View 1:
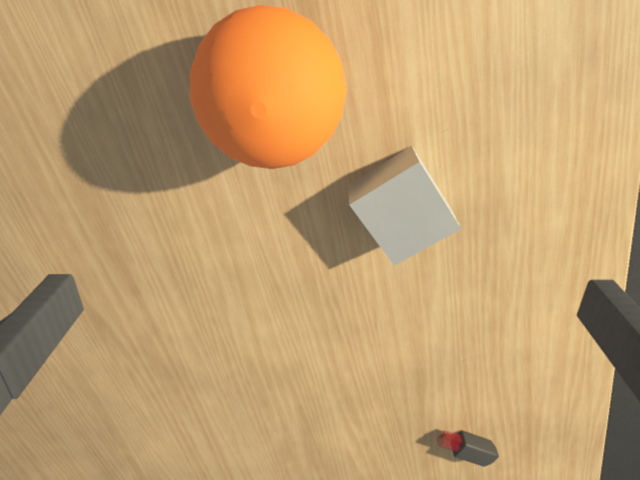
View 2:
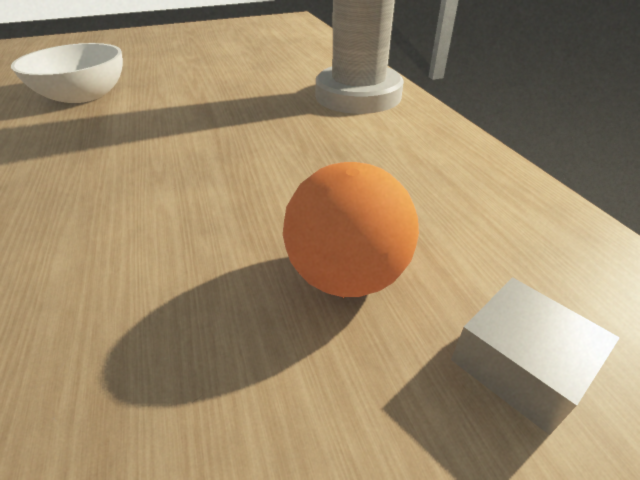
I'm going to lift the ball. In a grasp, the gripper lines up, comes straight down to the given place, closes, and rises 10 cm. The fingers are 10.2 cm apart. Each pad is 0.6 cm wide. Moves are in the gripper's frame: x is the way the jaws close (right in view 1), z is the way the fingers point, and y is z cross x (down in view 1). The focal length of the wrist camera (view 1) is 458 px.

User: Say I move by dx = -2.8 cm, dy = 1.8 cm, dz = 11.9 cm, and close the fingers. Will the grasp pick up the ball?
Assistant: No.

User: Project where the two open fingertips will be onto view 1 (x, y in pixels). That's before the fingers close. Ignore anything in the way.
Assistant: [154, 167] and [380, 168]

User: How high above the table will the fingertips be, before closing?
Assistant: 4.6 cm

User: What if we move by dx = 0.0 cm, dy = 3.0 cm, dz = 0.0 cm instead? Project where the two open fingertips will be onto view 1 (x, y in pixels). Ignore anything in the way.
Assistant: [112, 393] and [545, 399]
